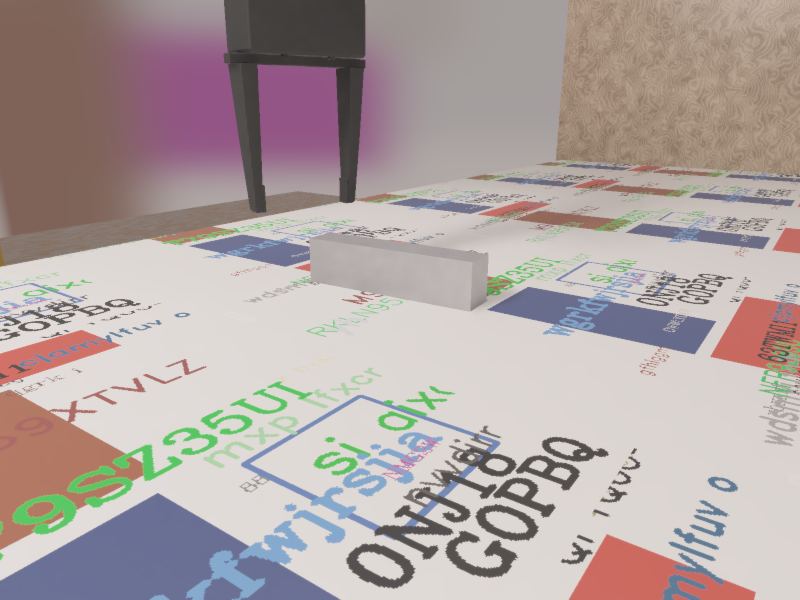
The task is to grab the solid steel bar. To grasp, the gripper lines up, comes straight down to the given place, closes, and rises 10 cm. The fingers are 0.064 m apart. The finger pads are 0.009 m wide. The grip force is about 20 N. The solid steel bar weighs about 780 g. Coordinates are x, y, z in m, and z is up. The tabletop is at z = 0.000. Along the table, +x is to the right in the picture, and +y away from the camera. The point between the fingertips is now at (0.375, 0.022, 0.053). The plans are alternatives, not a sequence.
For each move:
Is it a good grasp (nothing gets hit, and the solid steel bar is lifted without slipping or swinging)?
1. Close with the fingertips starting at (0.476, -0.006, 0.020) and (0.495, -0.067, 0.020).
No
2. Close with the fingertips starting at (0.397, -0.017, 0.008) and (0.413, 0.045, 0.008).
No
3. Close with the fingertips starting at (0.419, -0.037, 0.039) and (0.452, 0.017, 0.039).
No
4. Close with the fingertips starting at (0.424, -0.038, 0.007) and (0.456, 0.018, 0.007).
Yes
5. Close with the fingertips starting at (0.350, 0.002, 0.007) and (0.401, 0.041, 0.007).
No
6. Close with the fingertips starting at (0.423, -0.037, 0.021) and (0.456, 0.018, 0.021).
Yes
